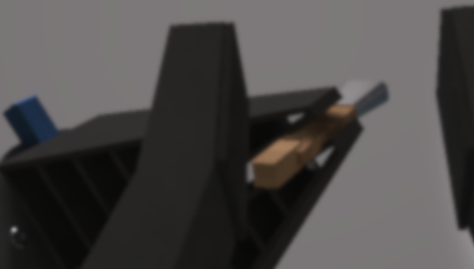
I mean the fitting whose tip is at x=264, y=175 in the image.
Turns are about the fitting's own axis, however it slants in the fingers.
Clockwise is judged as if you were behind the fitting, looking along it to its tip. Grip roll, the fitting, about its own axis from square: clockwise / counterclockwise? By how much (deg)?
Counterclockwise, 32°
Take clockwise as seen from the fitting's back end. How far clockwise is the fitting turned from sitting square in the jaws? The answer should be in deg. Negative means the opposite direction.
-32
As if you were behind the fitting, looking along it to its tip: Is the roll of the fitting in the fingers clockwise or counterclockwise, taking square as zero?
Counterclockwise
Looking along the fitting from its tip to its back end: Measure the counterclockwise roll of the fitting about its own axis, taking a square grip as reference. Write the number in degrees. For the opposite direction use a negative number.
-32
